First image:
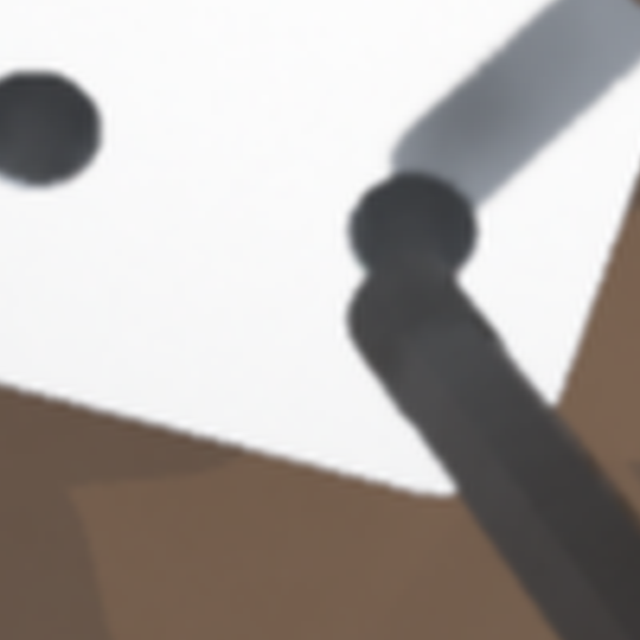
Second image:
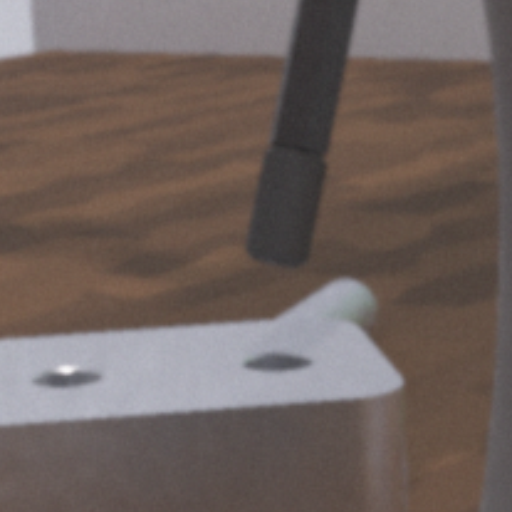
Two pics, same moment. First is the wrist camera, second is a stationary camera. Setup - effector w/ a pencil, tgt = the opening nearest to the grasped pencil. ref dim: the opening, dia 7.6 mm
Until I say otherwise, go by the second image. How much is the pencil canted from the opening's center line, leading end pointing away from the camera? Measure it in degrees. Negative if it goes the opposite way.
-15

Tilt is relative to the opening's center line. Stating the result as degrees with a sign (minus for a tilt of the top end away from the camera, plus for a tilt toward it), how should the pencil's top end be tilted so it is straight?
+15°

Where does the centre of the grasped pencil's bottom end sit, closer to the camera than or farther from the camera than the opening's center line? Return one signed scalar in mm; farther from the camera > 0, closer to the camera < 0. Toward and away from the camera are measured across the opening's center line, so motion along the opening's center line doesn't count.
0.6

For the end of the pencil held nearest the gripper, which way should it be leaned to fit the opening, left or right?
left

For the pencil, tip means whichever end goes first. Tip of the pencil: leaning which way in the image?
Left
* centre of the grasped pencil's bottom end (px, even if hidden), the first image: (400, 306)
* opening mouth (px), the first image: (412, 232)
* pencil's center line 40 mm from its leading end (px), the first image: (586, 557)
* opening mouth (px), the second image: (277, 361)
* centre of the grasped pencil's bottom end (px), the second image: (274, 264)
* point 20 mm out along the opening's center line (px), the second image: (269, 181)
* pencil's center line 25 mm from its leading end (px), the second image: (319, 42)
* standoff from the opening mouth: 10.8 mm
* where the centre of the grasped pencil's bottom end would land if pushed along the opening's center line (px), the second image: (279, 360)
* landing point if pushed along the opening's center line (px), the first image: (419, 225)
